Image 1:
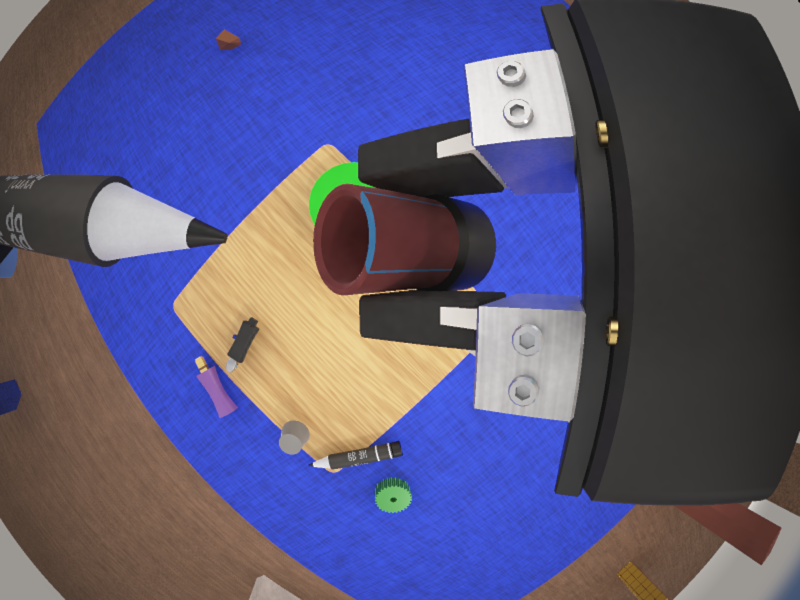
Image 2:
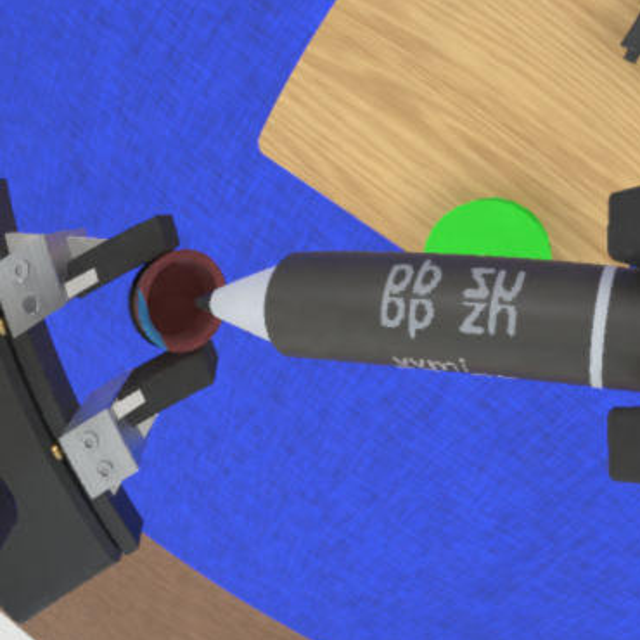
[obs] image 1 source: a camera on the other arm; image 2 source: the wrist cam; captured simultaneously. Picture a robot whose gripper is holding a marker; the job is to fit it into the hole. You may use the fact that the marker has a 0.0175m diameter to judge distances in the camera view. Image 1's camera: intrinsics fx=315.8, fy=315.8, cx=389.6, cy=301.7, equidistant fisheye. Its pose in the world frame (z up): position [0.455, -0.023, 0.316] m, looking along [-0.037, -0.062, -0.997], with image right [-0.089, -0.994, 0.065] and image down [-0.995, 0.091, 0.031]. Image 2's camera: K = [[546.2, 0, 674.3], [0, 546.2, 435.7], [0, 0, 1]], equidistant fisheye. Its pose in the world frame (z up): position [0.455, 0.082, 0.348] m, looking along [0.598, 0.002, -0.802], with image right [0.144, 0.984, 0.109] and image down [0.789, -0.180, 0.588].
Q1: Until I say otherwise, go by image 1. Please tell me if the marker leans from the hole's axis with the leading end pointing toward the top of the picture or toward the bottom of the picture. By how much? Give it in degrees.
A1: down, 9°
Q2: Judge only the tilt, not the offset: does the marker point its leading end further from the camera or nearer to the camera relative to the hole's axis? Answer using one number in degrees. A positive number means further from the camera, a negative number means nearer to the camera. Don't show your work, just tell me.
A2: -32
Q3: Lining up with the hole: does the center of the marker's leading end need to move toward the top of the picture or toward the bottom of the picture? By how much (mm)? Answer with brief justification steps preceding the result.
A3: Leading end at [225, 238], hole at [338, 239]
Gap along the axis ≈ 22.8 mm
Pushed straight in, it lands at [337, 238]
Its miss has a component of 0.4 px toward the top of the picture
Scale that way ≈ 4.94 px/mm
Offset = 0.4 / 4.94 = 0.1 mm
Answer: down, 0.1 mm
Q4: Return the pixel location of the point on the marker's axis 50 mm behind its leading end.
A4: [45, 213]
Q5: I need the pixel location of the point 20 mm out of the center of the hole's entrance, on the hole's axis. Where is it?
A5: [241, 238]
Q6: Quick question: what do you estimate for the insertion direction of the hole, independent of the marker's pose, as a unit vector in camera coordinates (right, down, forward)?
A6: [0.75, -0.09, 0.66]
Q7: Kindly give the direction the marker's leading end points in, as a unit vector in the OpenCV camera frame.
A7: [0.96, 0.17, 0.20]
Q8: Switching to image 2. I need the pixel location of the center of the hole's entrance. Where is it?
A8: [183, 300]
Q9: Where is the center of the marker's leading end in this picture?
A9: [198, 302]
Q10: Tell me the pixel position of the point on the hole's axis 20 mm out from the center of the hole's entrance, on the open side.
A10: [195, 302]
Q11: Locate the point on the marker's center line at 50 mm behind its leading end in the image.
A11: [420, 310]
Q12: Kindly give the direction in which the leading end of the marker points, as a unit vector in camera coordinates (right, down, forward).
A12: [-0.99, -0.12, -0.05]
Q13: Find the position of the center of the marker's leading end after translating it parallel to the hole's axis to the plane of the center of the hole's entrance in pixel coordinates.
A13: [184, 300]
